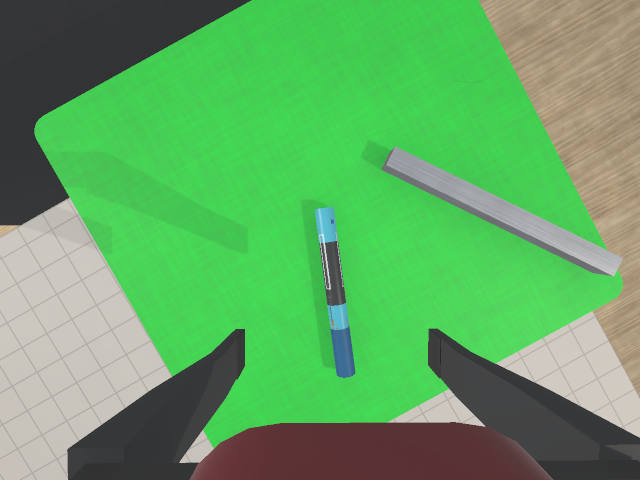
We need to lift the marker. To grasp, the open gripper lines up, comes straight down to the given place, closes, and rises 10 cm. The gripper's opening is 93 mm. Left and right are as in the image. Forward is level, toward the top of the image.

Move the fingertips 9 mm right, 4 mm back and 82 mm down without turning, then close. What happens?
The fingers miss it, and close on air.

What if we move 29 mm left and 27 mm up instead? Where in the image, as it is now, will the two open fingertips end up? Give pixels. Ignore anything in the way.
(160, 372) and (383, 371)

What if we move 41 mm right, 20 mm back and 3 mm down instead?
(325, 383) and (503, 382)

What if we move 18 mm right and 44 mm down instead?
(288, 321) and (430, 321)

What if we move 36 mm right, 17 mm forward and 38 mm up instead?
(316, 340) and (558, 339)

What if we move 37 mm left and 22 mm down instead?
(190, 332) and (351, 332)

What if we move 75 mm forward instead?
(244, 197) and (429, 198)

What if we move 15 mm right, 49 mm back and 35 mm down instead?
(283, 402) and (431, 402)

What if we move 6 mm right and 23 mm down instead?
(264, 332) and (423, 331)
